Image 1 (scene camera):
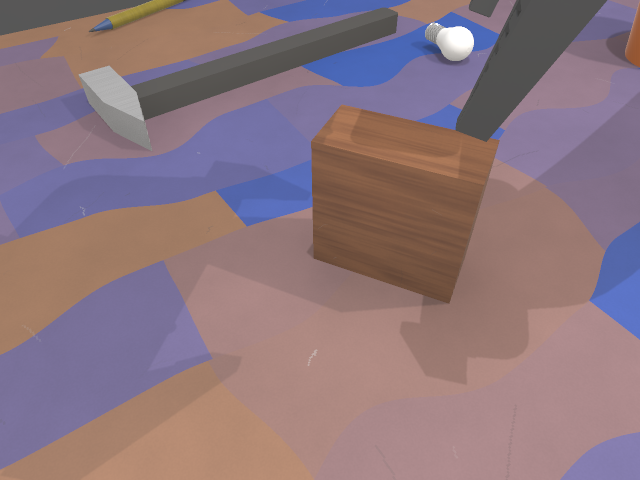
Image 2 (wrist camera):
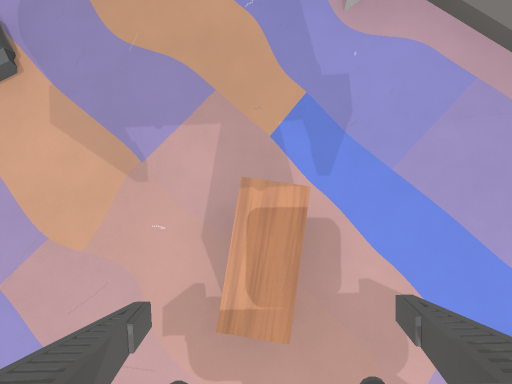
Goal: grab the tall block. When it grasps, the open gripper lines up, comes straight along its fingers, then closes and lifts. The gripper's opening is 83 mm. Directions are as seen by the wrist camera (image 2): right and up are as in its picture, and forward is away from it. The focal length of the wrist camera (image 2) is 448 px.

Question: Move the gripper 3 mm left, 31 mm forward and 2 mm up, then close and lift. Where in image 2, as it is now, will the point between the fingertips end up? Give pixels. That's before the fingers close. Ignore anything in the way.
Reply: [261, 284]

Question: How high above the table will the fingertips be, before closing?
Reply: 70 mm

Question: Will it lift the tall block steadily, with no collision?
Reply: No

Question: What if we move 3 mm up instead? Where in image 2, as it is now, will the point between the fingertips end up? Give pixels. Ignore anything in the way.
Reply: [272, 301]

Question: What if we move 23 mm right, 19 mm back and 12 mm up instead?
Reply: [350, 287]
